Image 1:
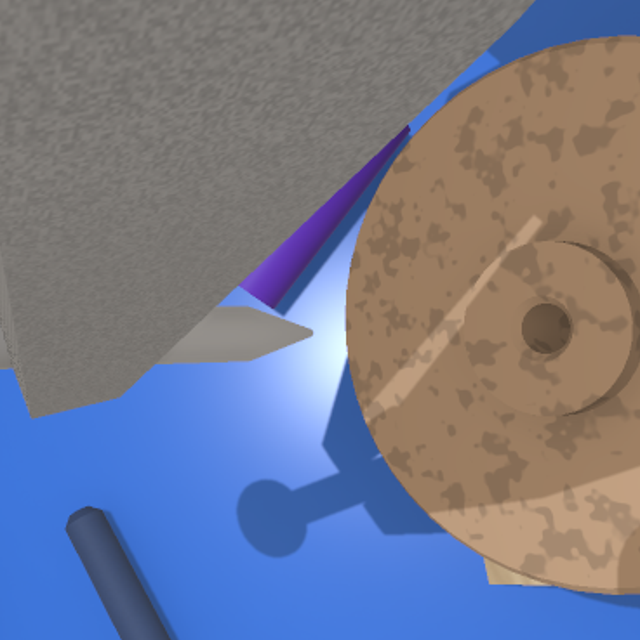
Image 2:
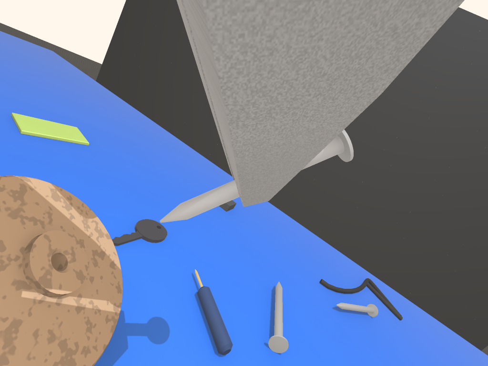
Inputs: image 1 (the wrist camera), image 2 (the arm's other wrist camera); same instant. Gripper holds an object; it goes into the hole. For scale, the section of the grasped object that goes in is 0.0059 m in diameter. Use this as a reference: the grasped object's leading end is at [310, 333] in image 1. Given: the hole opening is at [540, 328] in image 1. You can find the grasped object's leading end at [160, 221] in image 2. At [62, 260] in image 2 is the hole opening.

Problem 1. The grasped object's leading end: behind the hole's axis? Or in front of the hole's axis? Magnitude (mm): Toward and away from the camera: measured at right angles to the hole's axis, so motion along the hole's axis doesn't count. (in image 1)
behind, 1.1 mm

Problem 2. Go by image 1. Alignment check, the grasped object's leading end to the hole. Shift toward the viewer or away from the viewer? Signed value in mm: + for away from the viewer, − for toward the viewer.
-1.1
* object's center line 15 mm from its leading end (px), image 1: [198, 334]
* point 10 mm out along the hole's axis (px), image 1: [486, 329]
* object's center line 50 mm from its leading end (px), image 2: [296, 162]
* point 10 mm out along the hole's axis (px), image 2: [88, 249]
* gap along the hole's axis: 37.0 mm
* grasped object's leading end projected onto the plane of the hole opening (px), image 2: [64, 263]
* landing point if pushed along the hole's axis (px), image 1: [532, 329]
